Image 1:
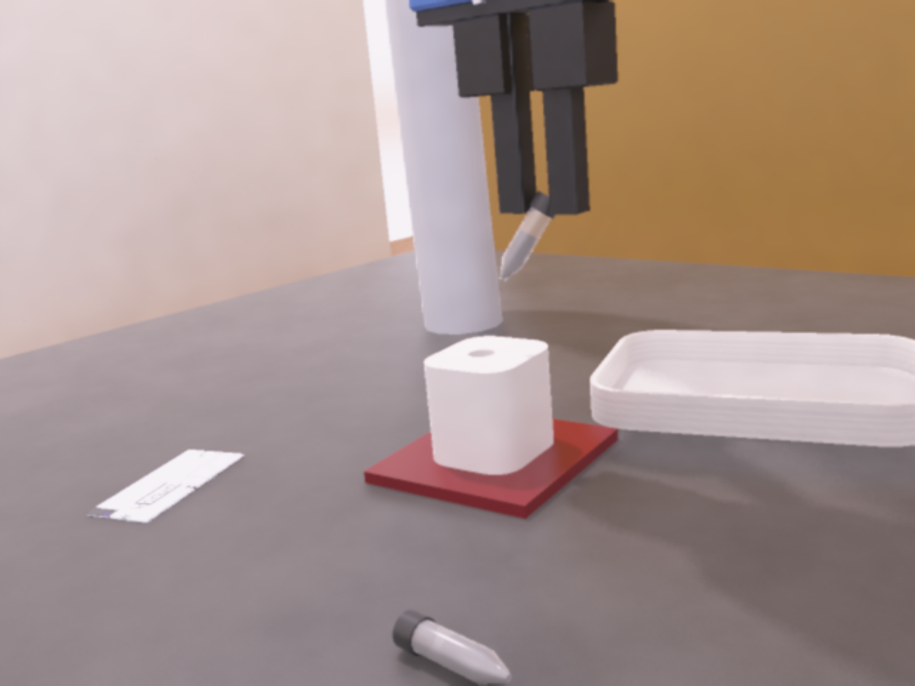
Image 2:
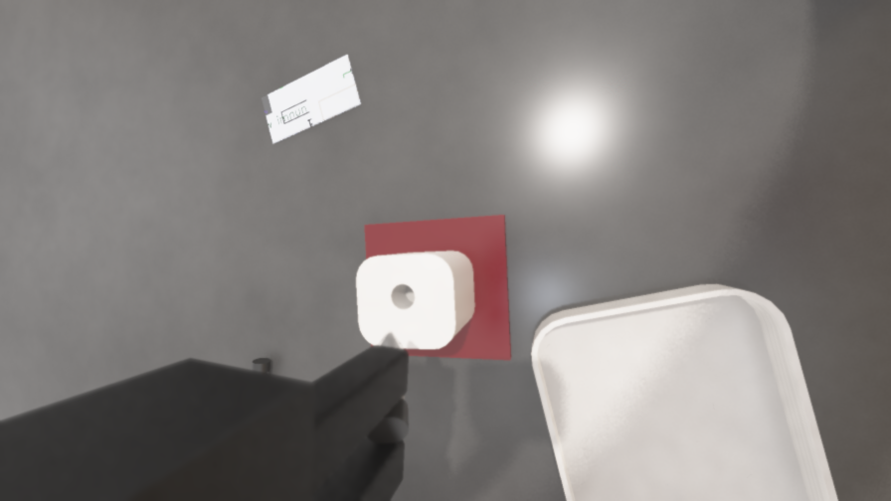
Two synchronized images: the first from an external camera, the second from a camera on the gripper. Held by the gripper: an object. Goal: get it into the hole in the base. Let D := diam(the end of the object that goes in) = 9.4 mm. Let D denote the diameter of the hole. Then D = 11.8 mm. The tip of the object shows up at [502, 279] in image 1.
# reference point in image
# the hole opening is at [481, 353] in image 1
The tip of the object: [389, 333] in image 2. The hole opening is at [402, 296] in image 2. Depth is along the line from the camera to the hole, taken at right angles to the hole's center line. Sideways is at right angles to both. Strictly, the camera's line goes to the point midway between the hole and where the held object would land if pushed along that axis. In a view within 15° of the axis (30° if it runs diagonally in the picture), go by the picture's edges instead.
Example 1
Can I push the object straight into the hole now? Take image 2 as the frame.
No. Tilt the object's rear end 33.5° toward the top of the picture and 8.4° away from the viewer, pivoting on its tip. Move the object 10.8 mm toward the top of the picture and 3.2 mm away from the viewer. Then guide it straight in.
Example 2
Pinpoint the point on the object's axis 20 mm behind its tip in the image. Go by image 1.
[526, 237]
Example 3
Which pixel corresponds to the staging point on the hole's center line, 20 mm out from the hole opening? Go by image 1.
[477, 307]
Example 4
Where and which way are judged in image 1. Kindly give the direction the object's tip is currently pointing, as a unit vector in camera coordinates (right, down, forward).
[-0.49, 0.85, 0.21]
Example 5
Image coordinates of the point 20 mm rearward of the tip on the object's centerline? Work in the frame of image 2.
[388, 375]
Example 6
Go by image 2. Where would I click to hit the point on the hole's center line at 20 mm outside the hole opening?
[383, 304]
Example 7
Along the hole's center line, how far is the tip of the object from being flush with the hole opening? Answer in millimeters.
30.5 mm
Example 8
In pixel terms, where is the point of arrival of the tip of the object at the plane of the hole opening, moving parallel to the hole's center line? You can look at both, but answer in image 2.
[419, 315]
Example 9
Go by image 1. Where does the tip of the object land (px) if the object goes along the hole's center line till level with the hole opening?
[507, 350]
